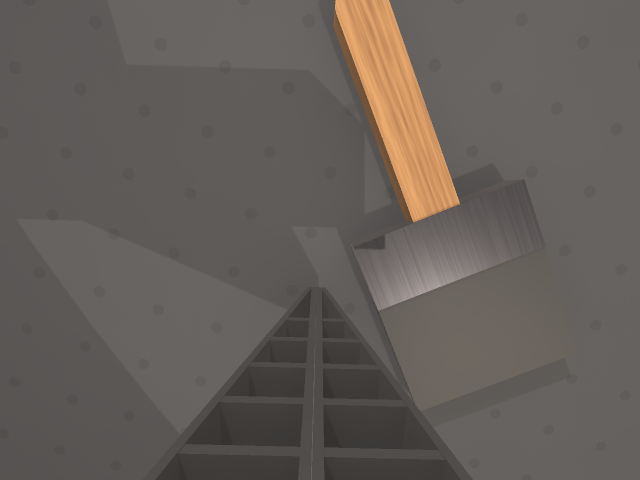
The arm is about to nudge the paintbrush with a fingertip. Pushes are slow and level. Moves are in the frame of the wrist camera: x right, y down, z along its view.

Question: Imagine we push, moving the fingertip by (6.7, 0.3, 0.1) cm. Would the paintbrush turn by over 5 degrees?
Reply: Yes

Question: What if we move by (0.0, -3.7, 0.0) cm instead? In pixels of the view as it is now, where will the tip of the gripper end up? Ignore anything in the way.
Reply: (316, 213)

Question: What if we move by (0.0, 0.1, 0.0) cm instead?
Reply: (316, 309)
